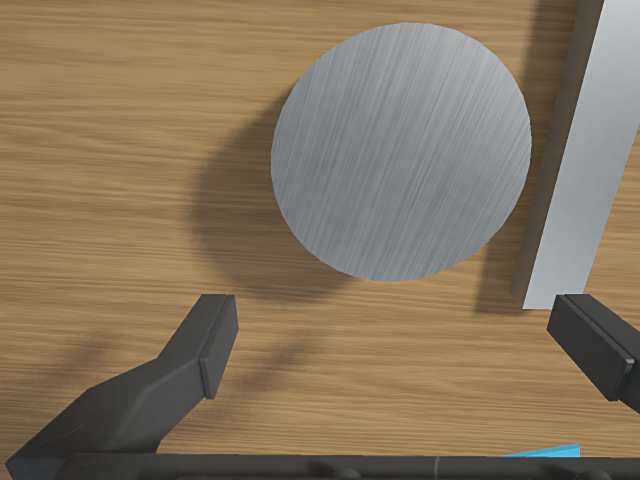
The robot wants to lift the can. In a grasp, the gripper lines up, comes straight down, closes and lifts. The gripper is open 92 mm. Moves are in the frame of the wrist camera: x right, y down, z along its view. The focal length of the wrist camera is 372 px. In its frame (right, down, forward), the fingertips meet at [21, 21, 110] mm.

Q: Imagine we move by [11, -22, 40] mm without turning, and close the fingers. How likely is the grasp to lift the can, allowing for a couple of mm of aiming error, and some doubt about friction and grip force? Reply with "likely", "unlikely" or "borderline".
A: borderline

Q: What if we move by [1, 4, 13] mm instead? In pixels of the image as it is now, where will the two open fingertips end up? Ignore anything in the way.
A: [249, 315] and [529, 315]

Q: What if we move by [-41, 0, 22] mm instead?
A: [137, 299] and [396, 299]

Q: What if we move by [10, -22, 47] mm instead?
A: [285, 239] and [505, 238]

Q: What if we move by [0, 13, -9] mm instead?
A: [229, 364] and [571, 365]
